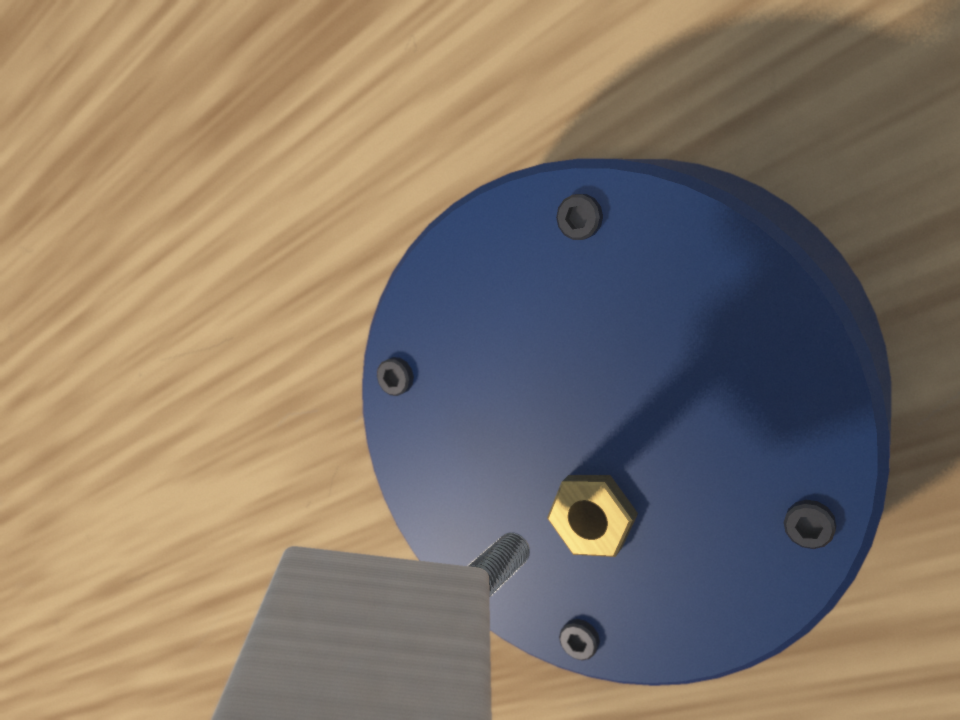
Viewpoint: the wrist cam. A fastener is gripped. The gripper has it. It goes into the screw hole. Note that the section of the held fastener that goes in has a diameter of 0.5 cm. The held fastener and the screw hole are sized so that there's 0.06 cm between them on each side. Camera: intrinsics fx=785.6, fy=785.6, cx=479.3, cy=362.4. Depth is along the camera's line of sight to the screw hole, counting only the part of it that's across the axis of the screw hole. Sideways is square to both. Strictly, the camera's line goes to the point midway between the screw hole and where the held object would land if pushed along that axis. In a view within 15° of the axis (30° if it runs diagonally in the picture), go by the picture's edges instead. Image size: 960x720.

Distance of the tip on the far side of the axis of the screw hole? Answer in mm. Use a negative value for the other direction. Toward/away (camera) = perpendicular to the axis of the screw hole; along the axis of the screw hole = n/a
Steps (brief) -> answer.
Tip at [514, 548], screw hole at [587, 520]
Gap along the axis ≈ 7.9 mm
Pushed straight in, it lands at [536, 525]
Its miss has a component of 39.1 px away from the camera
Scale that way ≈ 5.7 px/mm
Offset = 39.1 / 5.7 = 6.9 mm
So: 6.9
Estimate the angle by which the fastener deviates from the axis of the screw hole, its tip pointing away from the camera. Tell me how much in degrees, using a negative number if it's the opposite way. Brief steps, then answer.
Tip at [514, 548]
10 mm back along its center line: [482, 577]
If it were straight, that would be at [482, 580]
The difference has a component of 2.2 px towards the camera
At about 6.02 px/mm, that's 2.2 / 6.02 = 0.4 mm
Its rear end leans asin(0.4 / 10) = 2° that way, so its tip points away from the camera
So: 2
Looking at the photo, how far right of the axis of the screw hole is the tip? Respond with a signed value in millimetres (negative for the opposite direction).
-4.8
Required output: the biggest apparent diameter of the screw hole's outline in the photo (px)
44
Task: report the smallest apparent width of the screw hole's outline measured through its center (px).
36
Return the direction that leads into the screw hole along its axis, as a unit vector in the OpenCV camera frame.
[0.46, -0.22, 0.86]
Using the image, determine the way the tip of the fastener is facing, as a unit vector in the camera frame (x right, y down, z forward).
[0.46, -0.18, 0.87]
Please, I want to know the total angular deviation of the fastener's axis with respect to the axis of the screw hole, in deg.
2
